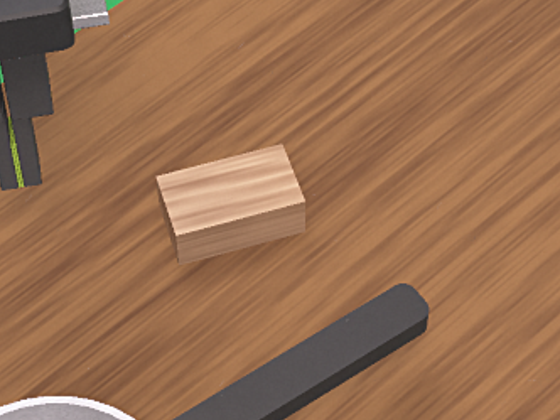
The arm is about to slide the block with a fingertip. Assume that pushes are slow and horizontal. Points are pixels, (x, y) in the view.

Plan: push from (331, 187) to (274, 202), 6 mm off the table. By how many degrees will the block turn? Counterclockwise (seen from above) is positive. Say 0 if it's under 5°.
0
